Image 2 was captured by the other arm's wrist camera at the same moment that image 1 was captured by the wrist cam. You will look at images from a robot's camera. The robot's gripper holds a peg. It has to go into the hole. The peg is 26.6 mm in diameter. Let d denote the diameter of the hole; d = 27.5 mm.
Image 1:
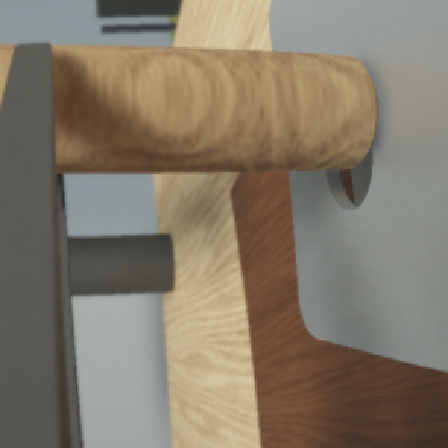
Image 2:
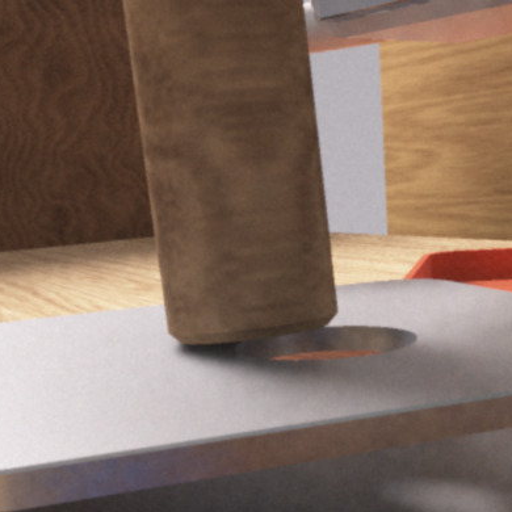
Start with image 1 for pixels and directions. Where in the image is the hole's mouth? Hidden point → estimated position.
(346, 155)
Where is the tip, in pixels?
(350, 112)
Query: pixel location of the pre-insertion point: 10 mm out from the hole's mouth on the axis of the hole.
(309, 157)
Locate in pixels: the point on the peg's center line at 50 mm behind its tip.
(144, 109)
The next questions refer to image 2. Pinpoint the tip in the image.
(254, 332)
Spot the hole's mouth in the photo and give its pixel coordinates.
(325, 341)
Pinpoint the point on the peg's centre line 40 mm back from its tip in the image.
(221, 69)
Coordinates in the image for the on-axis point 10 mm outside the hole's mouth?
(322, 275)
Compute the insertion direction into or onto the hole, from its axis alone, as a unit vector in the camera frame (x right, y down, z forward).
[0.07, 0.98, 0.21]
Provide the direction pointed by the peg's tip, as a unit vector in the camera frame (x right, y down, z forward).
[0.12, 0.98, 0.13]
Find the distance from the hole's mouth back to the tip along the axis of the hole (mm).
1.2 mm
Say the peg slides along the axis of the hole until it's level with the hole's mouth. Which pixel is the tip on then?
(255, 340)
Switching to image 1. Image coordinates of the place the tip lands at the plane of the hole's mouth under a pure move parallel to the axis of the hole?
(355, 112)
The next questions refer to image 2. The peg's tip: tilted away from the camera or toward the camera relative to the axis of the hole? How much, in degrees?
toward, 4 degrees
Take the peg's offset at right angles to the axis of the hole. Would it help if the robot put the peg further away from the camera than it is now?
No
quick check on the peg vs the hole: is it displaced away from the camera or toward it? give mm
away from the camera, 5.0 mm
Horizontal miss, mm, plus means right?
-10.8 mm
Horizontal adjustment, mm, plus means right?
10.8 mm
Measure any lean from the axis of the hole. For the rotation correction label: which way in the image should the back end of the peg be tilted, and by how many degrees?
Right, 3°
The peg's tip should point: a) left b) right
a
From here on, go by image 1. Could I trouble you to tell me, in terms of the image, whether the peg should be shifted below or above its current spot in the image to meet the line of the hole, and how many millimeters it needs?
Below, 10.2 mm
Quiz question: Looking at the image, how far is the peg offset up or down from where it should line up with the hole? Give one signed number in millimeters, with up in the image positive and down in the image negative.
+10.2 mm
